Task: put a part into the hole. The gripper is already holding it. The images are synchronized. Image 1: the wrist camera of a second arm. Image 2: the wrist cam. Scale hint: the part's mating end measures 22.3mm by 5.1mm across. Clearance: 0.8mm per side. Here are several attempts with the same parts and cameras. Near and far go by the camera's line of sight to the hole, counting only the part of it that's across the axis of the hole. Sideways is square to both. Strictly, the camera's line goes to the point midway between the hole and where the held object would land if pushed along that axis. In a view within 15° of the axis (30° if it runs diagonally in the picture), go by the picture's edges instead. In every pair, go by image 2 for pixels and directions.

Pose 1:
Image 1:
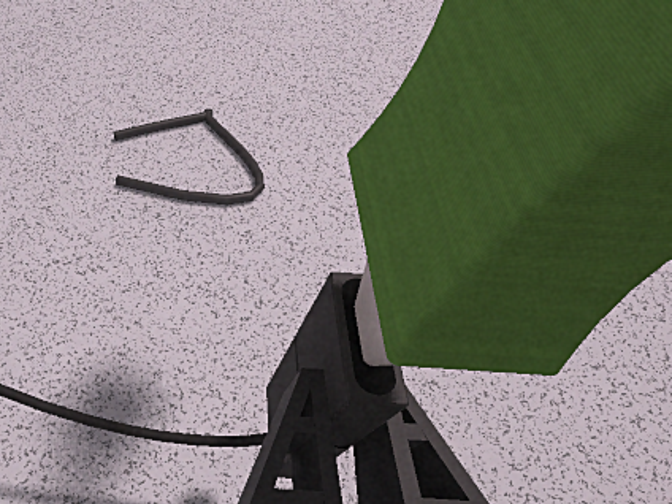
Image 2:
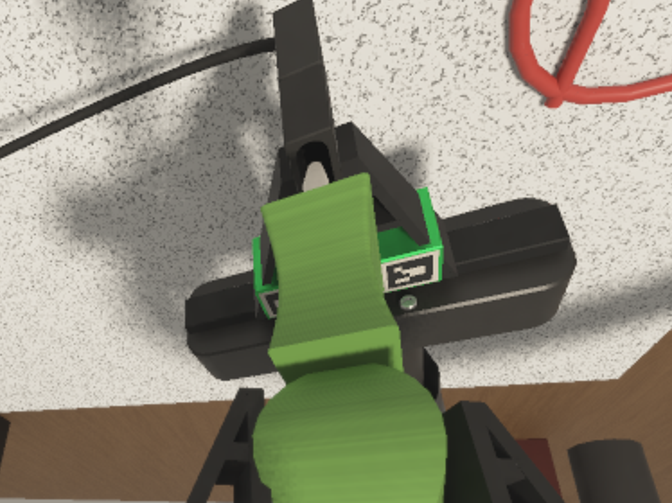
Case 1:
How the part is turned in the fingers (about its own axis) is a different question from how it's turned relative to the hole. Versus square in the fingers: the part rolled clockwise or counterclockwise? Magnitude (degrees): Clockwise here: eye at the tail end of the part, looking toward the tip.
counterclockwise, 28 deg
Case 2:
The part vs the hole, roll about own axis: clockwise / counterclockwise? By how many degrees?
0 deg

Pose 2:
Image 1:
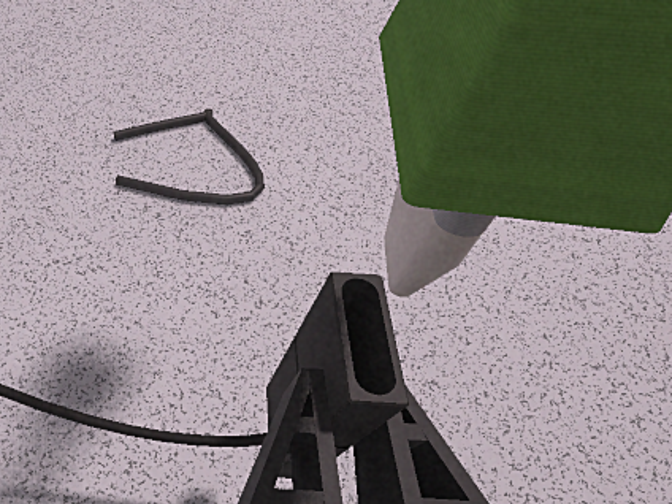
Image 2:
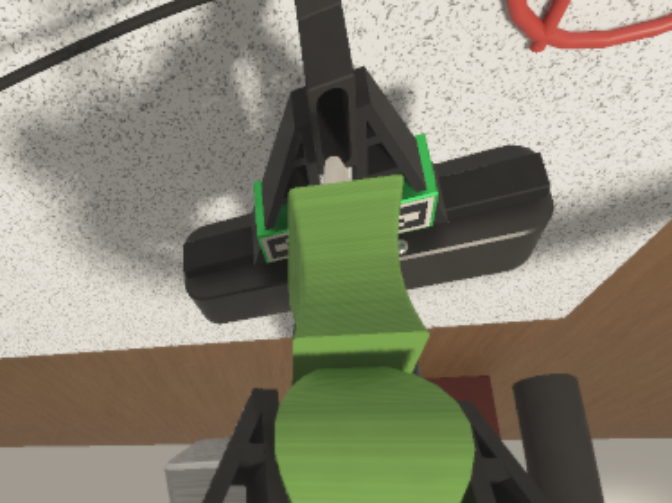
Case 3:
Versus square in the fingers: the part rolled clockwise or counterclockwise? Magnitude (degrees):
counterclockwise, 16 deg
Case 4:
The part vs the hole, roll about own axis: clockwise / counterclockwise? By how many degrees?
clockwise, 9 deg

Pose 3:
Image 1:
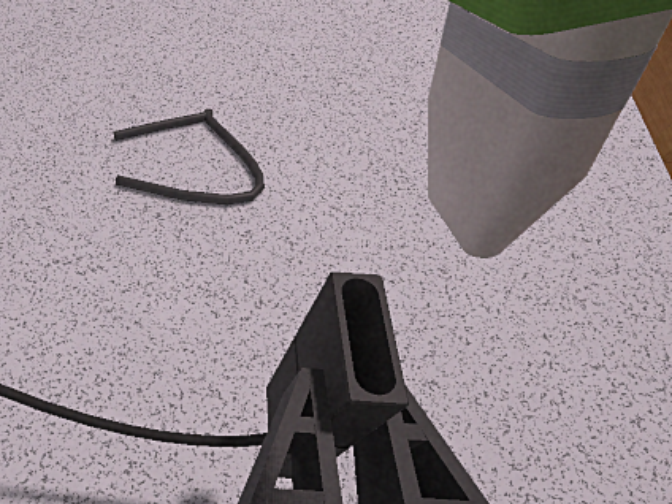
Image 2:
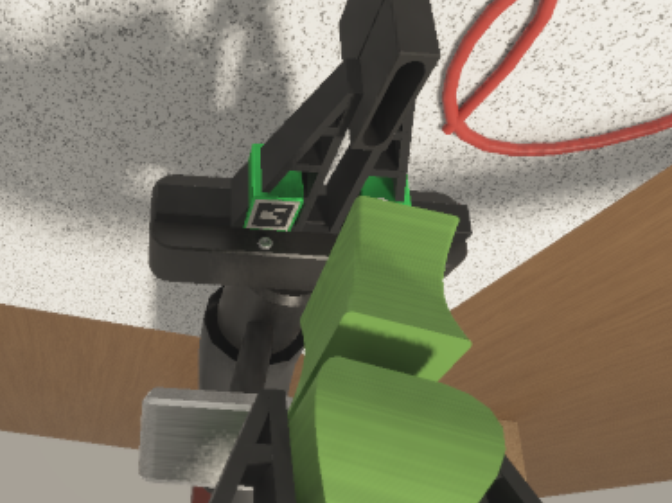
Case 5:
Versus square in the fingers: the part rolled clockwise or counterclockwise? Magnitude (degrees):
clockwise, 2 deg
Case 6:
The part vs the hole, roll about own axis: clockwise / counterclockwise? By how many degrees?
counterclockwise, 1 deg
